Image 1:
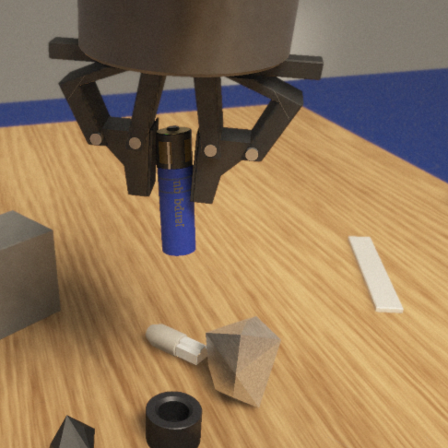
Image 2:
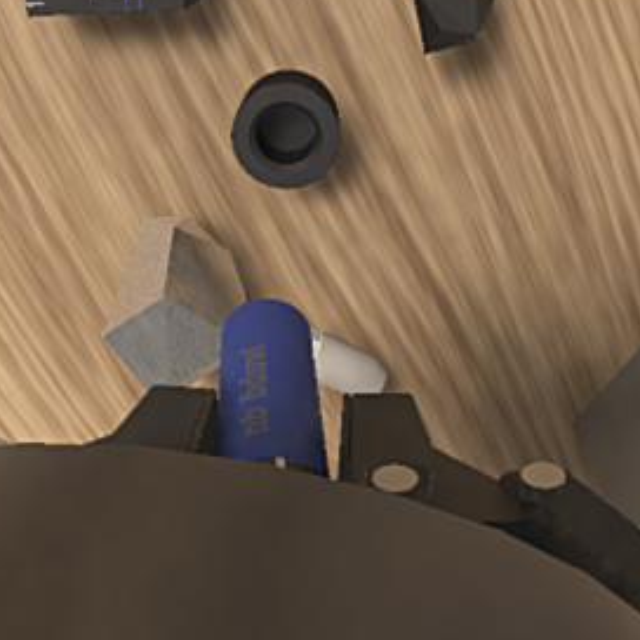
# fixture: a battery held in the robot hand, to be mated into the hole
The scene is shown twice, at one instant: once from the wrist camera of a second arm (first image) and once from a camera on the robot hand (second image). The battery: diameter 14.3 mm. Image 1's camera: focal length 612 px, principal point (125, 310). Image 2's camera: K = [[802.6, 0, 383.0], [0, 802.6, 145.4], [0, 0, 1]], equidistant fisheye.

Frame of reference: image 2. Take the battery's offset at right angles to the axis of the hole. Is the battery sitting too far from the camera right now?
Yes

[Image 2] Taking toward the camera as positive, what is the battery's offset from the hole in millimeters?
-9.8 mm

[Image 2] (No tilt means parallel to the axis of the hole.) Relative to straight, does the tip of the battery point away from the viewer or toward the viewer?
toward

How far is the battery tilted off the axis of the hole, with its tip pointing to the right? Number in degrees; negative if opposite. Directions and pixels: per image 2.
-5

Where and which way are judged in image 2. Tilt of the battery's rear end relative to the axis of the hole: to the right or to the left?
Right
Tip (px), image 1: (179, 250)
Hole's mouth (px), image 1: (173, 408)
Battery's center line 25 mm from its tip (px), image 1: (176, 192)
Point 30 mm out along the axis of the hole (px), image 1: (175, 359)
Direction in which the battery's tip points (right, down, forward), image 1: [0.09, 0.88, 0.46]
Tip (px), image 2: (266, 335)
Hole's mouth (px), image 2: (285, 137)
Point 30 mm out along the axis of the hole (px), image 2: (278, 175)
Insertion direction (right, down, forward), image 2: [-0.07, -0.28, 0.96]
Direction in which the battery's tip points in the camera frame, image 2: [-0.14, -0.35, 0.93]
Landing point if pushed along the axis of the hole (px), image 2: (288, 176)
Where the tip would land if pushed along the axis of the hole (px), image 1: (175, 395)
